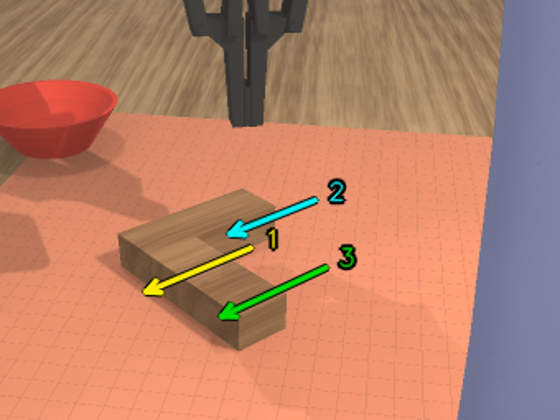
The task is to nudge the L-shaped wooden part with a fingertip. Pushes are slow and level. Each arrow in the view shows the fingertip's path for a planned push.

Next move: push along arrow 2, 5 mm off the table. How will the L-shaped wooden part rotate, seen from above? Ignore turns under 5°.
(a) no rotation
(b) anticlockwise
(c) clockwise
b

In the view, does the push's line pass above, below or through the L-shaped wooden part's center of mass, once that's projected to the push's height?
Above it

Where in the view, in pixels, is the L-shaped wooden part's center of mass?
(206, 259)

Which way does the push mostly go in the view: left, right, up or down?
left

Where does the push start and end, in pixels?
From (315, 200) to (230, 233)
